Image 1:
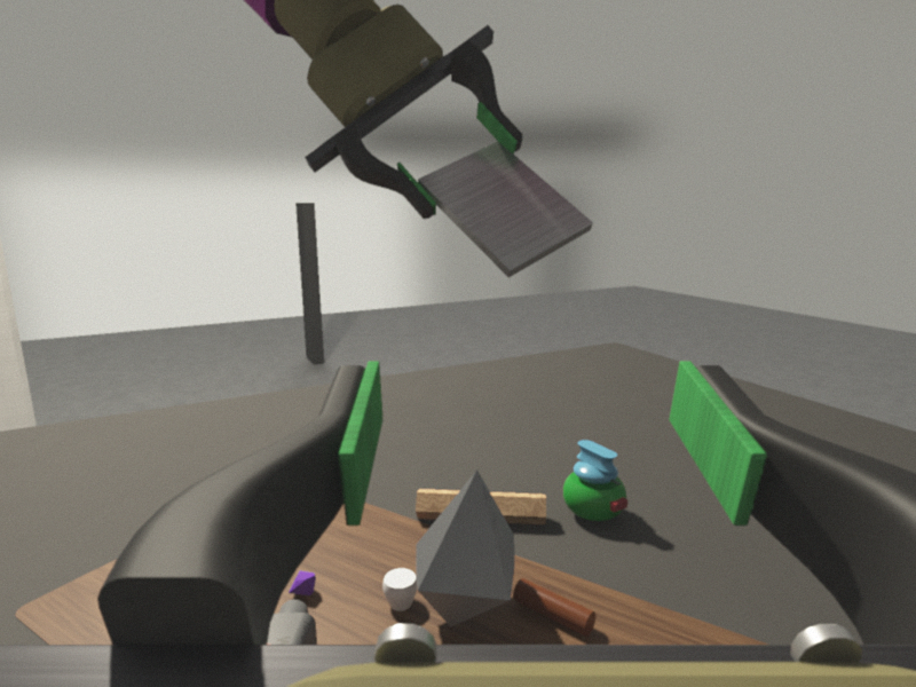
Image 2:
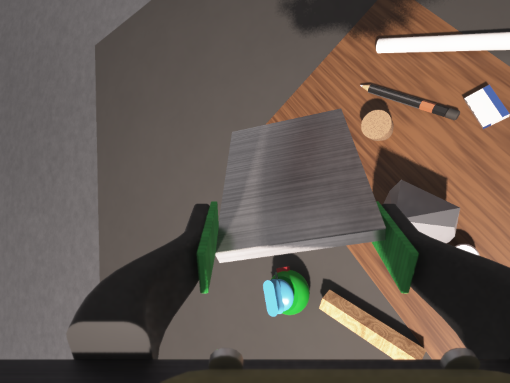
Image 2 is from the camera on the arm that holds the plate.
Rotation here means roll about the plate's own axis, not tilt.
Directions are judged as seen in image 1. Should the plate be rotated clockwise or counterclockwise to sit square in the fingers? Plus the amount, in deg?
Counterclockwise, 15°
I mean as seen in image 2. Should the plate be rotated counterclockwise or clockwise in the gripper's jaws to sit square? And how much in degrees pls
Clockwise, 15°
